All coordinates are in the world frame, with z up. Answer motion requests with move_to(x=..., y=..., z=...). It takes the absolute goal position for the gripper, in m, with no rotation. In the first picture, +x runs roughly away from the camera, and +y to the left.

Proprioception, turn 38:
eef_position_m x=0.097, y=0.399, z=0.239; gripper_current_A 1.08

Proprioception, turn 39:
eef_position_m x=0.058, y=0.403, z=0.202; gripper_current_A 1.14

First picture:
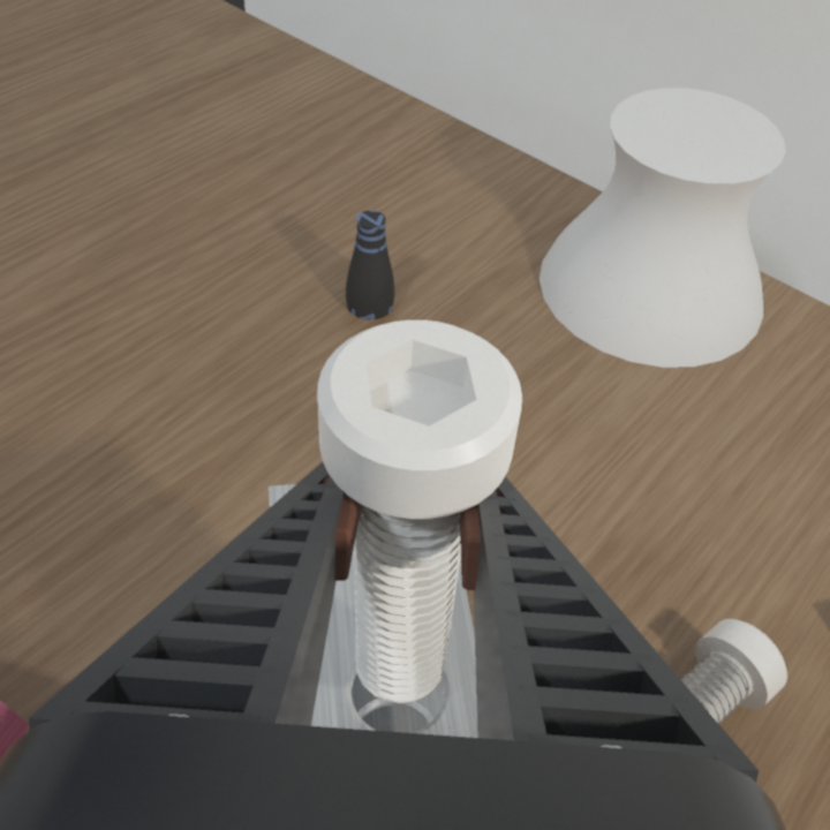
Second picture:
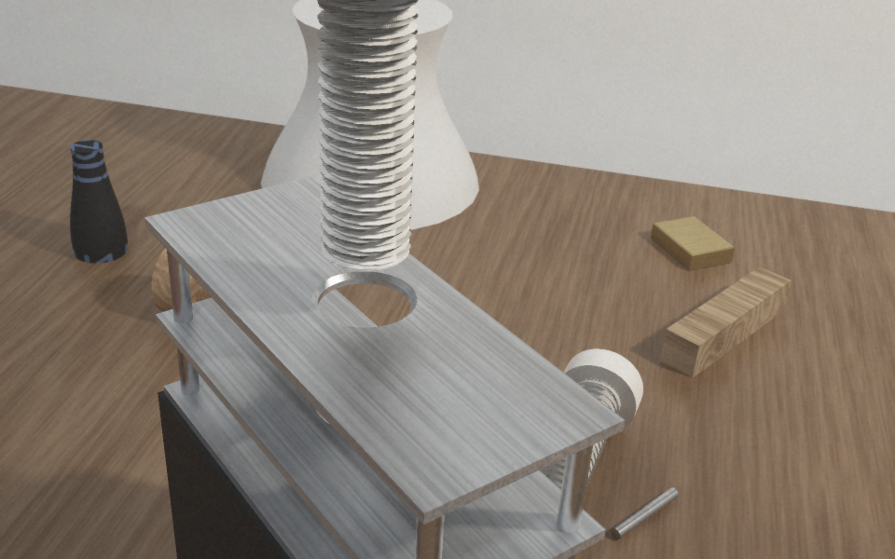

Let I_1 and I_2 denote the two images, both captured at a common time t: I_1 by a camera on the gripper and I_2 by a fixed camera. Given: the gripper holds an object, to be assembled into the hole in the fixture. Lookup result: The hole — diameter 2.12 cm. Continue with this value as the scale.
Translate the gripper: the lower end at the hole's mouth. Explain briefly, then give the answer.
Now at x=0.058, y=0.403, z=0.202
Move by x=0.000, y=0.000, z=-0.012
x: 0.058 + 0.000 = 0.058
y: 0.403 + 0.000 = 0.403
z: 0.202 - 0.012 = 0.190
Answer: move_to(x=0.058, y=0.403, z=0.190)
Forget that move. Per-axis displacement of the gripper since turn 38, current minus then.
x=-0.039, y=0.004, z=-0.037
